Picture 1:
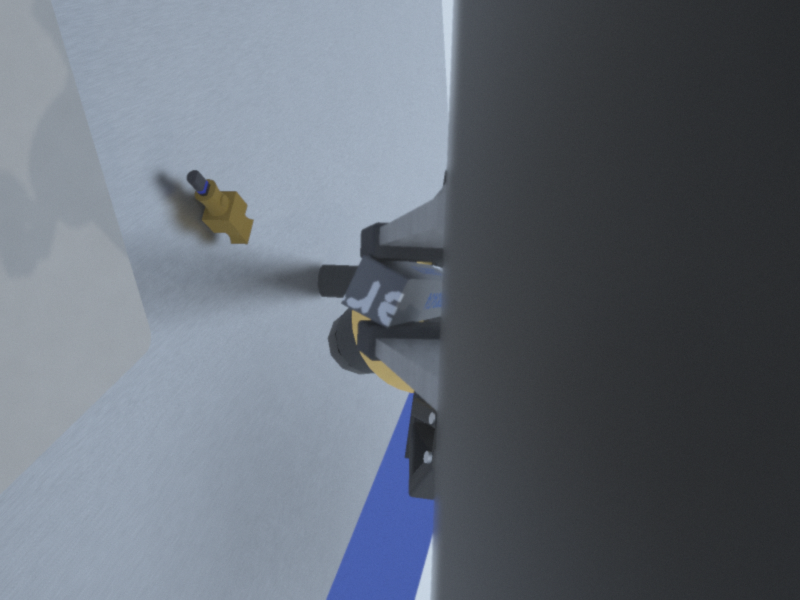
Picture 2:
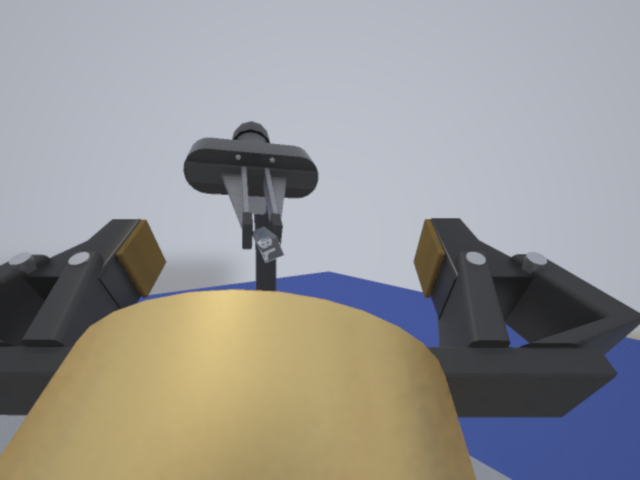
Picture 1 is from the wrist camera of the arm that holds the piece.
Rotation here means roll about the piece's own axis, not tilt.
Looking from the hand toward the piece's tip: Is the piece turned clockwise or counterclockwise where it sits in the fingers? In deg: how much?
Clockwise, 24°
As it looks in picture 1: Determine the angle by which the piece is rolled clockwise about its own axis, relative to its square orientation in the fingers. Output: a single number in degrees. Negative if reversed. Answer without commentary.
+24
